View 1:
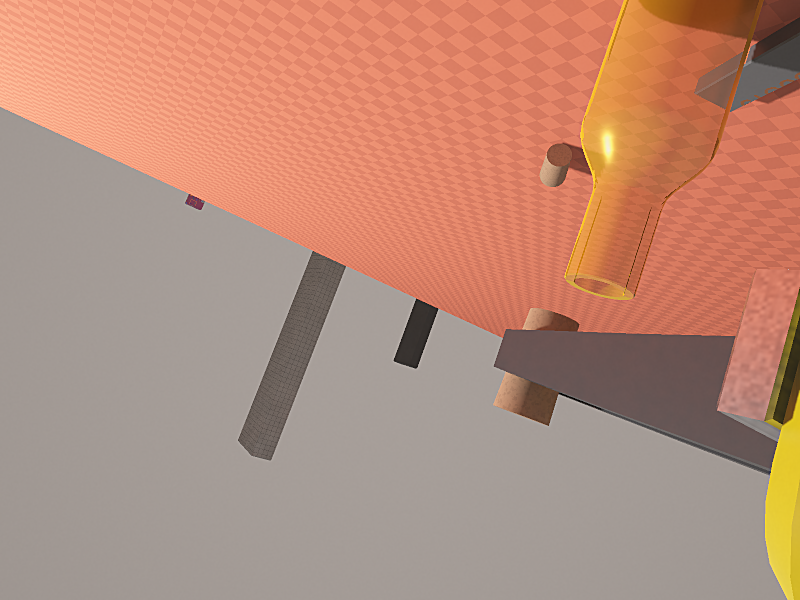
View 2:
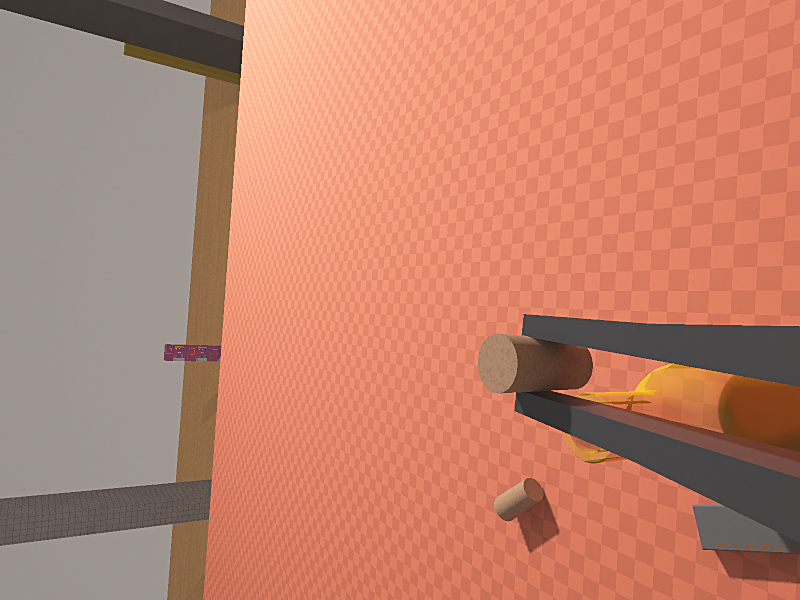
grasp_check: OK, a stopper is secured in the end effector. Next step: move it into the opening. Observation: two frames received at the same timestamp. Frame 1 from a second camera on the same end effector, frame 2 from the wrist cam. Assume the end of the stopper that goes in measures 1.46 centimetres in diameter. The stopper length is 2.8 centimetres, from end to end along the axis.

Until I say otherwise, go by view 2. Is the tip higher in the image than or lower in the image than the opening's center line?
higher
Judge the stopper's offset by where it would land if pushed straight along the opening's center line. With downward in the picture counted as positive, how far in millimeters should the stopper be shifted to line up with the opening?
+18.4 mm
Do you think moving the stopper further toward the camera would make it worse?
Yes
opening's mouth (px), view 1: (598, 287)
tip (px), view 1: (554, 317)
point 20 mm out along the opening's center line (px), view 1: (578, 349)
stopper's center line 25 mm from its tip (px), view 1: (524, 403)
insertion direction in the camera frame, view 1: [0.34, -0.93, 0.13]
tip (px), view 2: (573, 364)
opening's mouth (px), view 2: (587, 427)
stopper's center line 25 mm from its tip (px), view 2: (506, 363)
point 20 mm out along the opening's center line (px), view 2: (541, 430)
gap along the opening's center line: 16.4 mm
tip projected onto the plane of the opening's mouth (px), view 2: (611, 365)
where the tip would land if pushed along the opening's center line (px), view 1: (572, 261)
